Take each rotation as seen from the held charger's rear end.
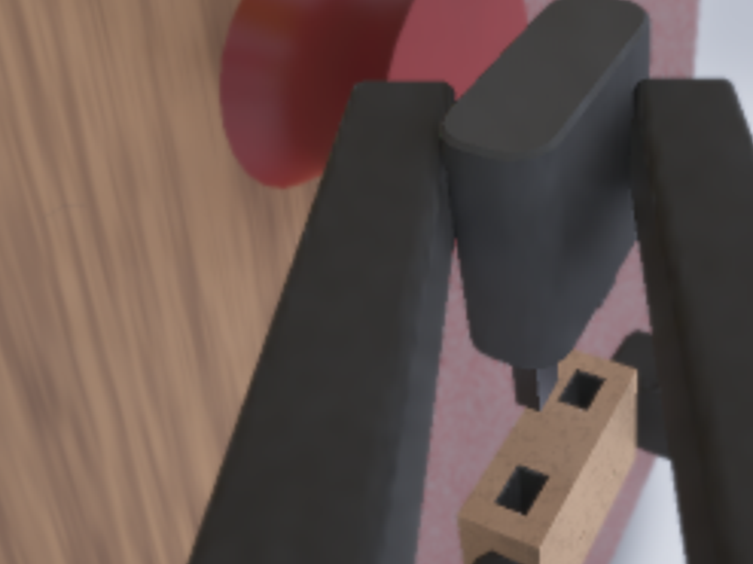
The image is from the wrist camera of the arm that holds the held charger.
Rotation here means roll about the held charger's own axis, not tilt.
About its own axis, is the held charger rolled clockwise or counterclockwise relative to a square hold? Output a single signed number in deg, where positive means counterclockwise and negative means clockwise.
-26

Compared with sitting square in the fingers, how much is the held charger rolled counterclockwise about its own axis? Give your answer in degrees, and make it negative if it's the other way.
-26
